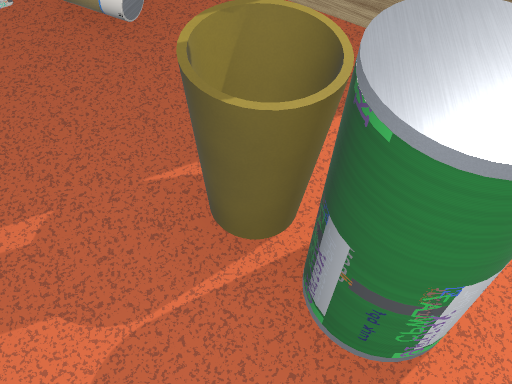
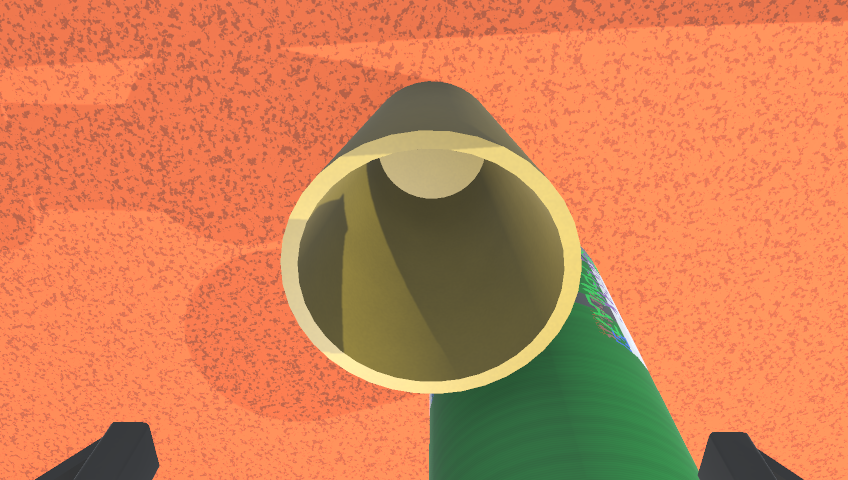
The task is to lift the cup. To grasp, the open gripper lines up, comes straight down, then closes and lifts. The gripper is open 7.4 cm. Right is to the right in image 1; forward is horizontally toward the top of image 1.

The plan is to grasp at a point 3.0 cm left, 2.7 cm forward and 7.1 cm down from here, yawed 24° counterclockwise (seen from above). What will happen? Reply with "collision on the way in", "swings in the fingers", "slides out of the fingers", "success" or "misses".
misses
